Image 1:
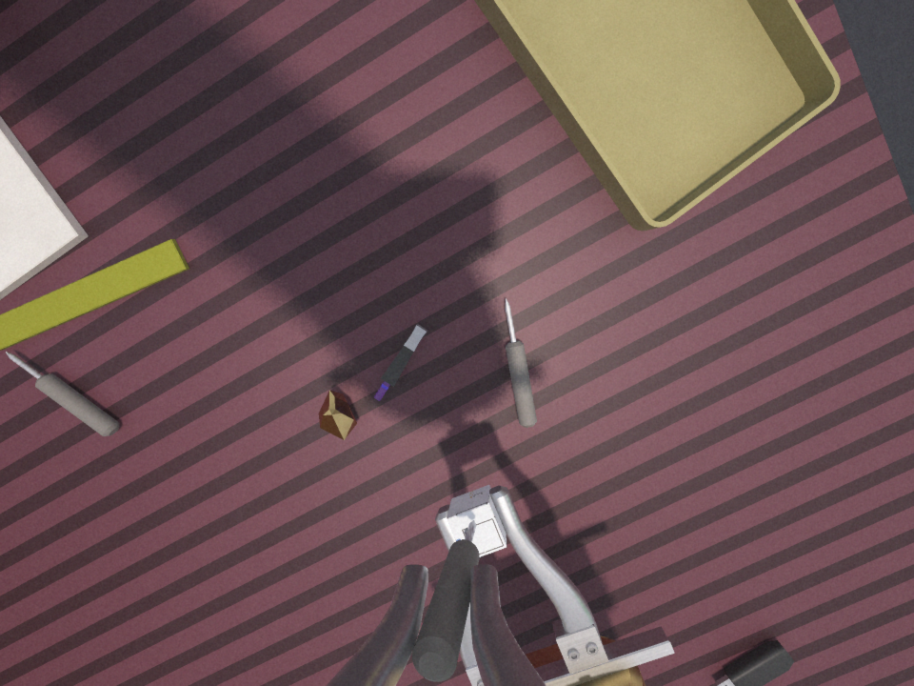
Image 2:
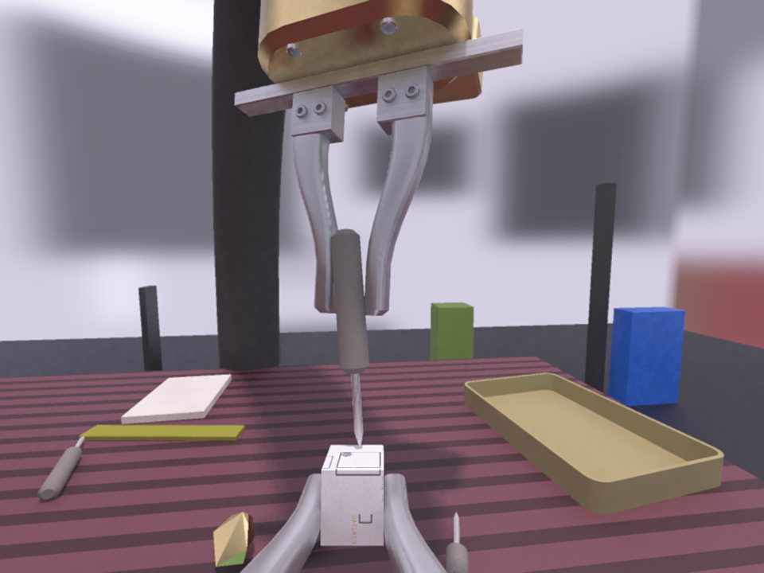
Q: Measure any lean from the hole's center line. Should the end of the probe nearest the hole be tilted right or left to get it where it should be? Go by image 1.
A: left

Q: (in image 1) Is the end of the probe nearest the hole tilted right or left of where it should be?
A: right

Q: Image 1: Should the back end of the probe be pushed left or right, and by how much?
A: Right, 5°

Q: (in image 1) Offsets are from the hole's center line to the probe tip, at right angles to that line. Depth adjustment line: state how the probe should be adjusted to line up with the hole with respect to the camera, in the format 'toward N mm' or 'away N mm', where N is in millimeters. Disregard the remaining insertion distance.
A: away 5.3 mm

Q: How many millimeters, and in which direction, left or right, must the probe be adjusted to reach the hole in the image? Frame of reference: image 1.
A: 1.7 mm, left
